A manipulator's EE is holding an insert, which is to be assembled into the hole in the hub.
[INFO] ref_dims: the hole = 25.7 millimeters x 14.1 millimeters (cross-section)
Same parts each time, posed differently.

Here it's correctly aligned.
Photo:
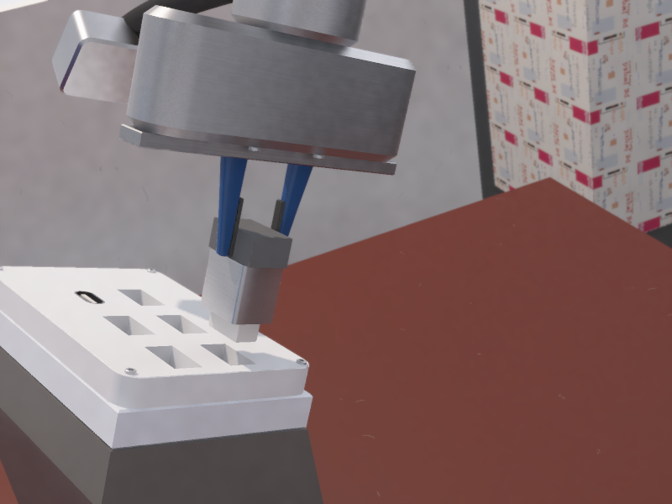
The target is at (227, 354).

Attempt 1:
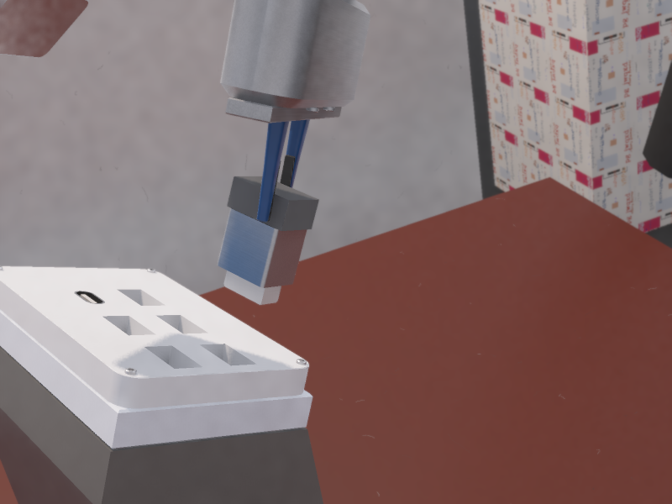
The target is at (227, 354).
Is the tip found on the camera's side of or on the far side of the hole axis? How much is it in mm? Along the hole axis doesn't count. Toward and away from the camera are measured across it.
4.7 mm to the camera's side
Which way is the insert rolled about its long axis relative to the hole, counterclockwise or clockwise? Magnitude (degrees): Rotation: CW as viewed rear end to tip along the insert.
13 deg counterclockwise
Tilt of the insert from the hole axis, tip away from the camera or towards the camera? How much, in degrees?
3 deg away
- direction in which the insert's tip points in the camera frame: [-0.25, 0.94, 0.25]

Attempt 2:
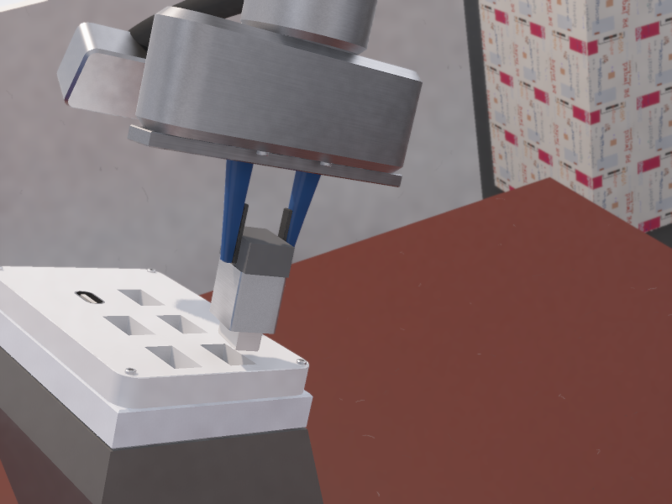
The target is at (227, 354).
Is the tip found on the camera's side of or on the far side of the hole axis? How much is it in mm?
4.3 mm to the camera's side
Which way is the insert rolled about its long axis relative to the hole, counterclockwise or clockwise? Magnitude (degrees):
13 deg clockwise
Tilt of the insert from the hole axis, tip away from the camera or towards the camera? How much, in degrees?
0 deg
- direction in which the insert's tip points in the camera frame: [-0.21, 0.96, 0.20]

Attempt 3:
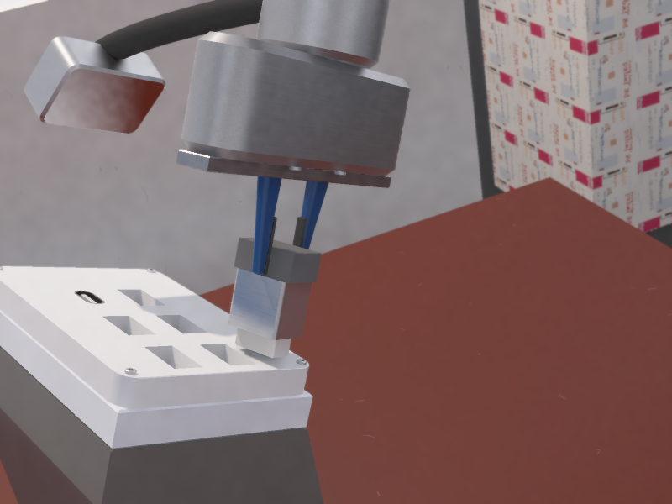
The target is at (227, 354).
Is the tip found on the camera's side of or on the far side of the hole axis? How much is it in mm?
7.5 mm to the far side
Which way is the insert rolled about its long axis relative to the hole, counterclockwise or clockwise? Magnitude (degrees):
15 deg counterclockwise
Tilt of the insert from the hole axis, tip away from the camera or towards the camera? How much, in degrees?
4 deg towards
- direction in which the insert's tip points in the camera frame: [-0.18, 0.97, 0.13]

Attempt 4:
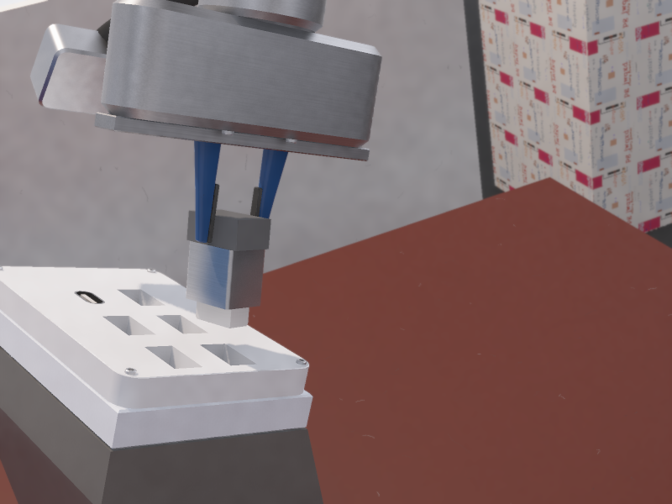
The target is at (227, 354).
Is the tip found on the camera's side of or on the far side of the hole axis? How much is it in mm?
7.1 mm to the far side
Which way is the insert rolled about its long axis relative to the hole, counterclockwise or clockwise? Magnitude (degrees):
9 deg counterclockwise
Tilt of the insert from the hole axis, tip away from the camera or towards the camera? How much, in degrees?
4 deg towards
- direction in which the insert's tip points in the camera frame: [-0.09, 0.99, 0.14]

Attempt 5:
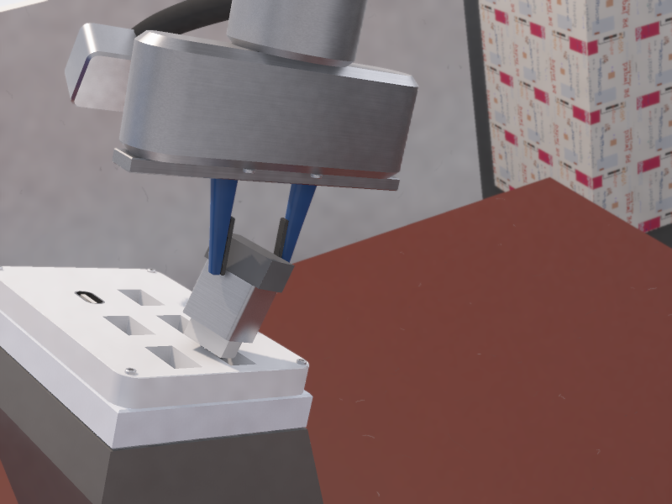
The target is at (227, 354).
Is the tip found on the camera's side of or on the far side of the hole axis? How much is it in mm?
3.0 mm to the camera's side
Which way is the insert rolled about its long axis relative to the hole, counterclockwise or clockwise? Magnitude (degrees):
19 deg counterclockwise
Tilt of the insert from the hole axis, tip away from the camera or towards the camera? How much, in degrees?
5 deg towards
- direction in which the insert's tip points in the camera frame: [-0.44, 0.90, 0.09]

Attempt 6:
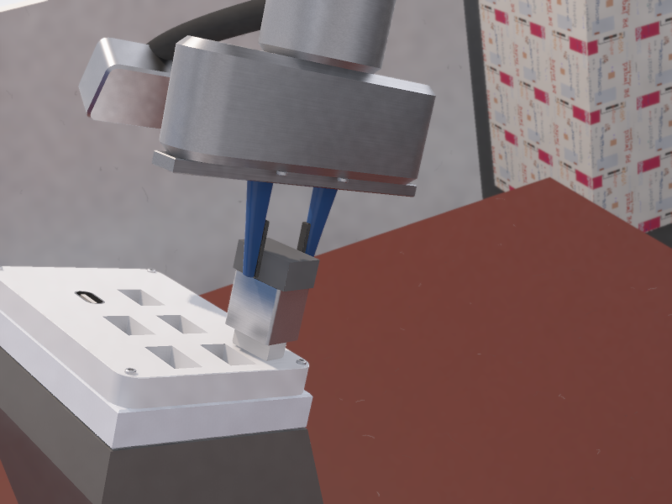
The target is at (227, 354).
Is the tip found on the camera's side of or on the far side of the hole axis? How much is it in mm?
11.2 mm to the far side
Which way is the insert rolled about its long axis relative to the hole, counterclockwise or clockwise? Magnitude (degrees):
11 deg counterclockwise
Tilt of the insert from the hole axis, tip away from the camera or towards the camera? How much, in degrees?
2 deg away
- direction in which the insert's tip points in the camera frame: [-0.22, 0.95, 0.24]

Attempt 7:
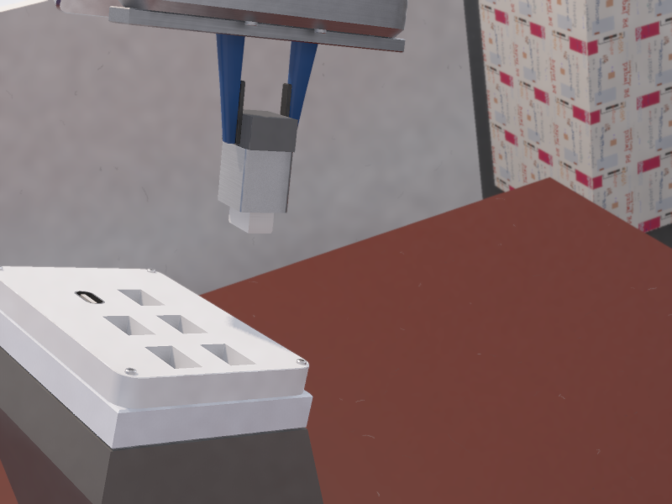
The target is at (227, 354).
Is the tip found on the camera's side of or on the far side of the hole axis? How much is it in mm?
5.7 mm to the camera's side
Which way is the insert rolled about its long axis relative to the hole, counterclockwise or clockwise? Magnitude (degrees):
12 deg clockwise
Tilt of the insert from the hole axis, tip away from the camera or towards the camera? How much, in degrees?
0 deg
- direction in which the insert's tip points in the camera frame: [-0.11, 0.97, 0.21]
